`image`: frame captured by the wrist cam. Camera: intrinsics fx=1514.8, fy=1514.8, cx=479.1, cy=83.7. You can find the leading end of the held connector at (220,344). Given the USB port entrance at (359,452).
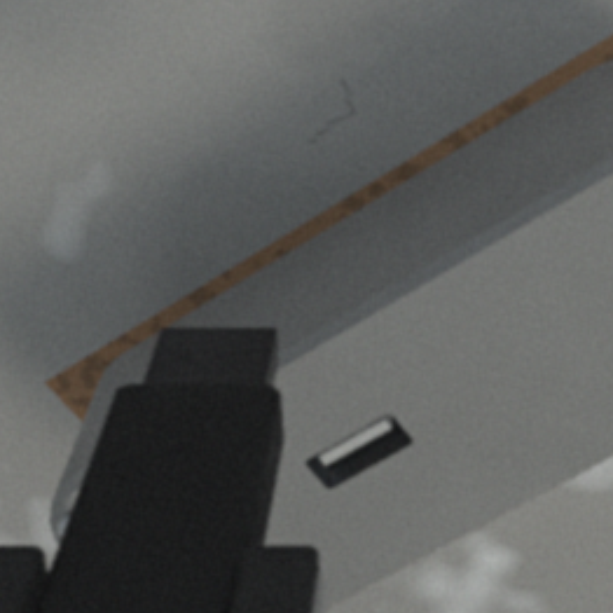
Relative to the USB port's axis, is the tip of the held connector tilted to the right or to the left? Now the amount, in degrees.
0 deg
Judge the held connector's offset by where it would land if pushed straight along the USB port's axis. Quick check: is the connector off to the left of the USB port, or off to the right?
It's off to the left.
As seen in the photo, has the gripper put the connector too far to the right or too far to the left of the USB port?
It has put it too far to the left.
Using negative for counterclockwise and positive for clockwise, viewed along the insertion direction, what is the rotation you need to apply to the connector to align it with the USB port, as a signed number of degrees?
-34°
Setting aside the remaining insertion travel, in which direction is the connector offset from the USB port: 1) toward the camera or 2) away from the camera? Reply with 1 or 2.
1
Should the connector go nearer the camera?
No
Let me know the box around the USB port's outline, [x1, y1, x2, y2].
[302, 412, 415, 491]
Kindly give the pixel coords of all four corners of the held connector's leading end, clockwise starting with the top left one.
(160,325), (277,325), (279,362), (164,362)
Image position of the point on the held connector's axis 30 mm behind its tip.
(165,541)
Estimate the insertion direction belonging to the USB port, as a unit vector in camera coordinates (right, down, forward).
[0.00, -0.41, 0.91]
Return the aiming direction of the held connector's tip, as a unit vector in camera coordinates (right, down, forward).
[0.00, -0.41, 0.91]
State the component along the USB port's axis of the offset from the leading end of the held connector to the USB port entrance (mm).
12.7 mm
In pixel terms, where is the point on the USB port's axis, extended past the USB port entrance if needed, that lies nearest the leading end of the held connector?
(350,524)
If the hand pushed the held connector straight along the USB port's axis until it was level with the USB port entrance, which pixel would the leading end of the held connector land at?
(238,279)
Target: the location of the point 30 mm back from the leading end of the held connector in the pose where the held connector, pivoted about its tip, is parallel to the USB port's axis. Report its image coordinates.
(165,541)
